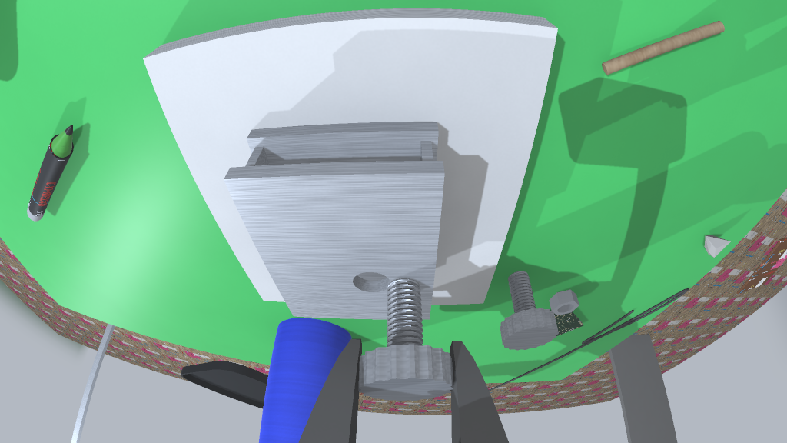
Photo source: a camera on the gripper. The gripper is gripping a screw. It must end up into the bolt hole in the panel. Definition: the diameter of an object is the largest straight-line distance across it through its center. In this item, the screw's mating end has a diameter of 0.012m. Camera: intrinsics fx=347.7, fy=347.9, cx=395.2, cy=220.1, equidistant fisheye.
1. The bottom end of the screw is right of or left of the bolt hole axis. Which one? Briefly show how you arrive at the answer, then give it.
Tip at [403, 286], bolt hole at [371, 282]
Gap along the axis ≈ 0.3 mm
Pushed straight in, it lands at [403, 286]
Its miss has a component of 32.4 px right
Scale that way ≈ 2.85 px/mm
Offset = 32.4 / 2.85 = 11.4 mm
Answer: right

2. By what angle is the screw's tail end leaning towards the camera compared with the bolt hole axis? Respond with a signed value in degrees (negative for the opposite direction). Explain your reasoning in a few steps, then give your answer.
If it were straight, the screw would be seen about 58° from end-on
It's seen about 59° from end-on
Its tail end leans 59 - 58 = 1° farther from the camera, so its tip points closer to the camera
Answer: -1

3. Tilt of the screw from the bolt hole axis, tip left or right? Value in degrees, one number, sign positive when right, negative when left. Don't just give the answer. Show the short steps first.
Tip at [403, 286]
30 mm back along its center line: [405, 368]
If it were straight, that would be at [403, 367]
The difference has a component of 2.4 px right
At about 3.24 px/mm, that's 2.4 / 3.24 = 0.7 mm
Its tail end leans asin(0.7 / 30) = 1° that way, so its tip points left
Answer: -1
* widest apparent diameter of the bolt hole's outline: 38 px
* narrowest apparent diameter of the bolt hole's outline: 20 px
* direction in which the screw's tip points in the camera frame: [-0.01, -0.74, 0.67]
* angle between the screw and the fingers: 5°
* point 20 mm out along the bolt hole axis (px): [368, 335]
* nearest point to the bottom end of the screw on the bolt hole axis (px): [371, 283]
